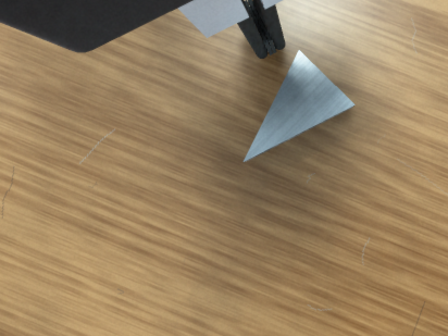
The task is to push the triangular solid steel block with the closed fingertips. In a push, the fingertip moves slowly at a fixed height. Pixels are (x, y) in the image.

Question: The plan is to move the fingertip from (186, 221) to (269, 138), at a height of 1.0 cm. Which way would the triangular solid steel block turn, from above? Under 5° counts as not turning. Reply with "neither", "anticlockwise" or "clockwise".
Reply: neither
